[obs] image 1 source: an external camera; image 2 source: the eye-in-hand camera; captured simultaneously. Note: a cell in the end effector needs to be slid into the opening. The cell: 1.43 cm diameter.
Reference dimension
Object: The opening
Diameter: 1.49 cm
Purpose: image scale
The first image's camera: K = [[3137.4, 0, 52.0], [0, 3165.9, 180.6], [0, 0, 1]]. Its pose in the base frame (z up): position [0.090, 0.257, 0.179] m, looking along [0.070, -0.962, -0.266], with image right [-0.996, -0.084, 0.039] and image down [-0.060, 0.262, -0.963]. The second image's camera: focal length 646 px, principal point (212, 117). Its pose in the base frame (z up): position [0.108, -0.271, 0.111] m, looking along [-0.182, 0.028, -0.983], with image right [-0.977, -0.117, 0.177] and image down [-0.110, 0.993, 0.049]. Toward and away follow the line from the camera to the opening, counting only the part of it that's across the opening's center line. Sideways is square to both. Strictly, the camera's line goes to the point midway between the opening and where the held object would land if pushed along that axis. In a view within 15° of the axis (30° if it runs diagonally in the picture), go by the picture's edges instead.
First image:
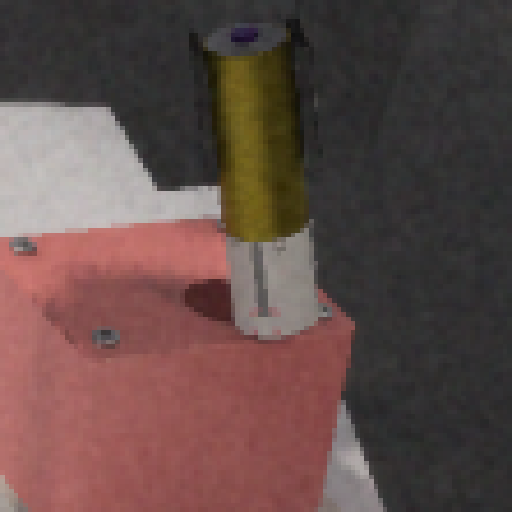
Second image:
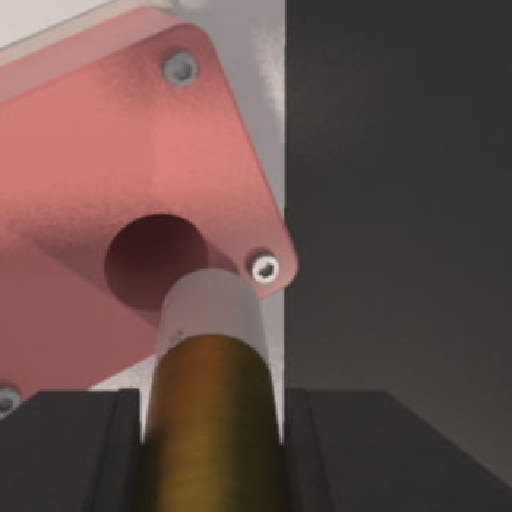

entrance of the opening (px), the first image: (225, 301)
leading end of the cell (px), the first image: (277, 318)
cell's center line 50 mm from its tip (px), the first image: (245, 38)
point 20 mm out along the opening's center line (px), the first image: (244, 193)
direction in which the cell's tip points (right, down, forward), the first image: [0.13, 0.90, 0.41]
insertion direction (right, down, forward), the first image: [-0.13, 0.89, 0.43]
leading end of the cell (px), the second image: (212, 313)
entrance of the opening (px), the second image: (157, 262)
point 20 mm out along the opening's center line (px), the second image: (188, 341)
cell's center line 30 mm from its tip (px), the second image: (212, 466)
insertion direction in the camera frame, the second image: [-0.25, -0.23, 0.94]
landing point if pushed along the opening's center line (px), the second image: (209, 307)
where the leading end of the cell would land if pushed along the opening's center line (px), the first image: (275, 327)

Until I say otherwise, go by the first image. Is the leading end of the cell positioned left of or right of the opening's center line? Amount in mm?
right, 8.9 mm

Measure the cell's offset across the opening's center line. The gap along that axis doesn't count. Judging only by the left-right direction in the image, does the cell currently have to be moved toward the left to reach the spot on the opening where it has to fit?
Yes

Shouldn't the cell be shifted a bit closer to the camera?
No

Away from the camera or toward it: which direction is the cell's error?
Toward the camera.

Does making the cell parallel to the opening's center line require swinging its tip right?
no

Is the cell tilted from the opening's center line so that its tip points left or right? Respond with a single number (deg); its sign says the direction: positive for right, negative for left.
+15

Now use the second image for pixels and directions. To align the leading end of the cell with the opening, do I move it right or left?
left

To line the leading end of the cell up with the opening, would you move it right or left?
left
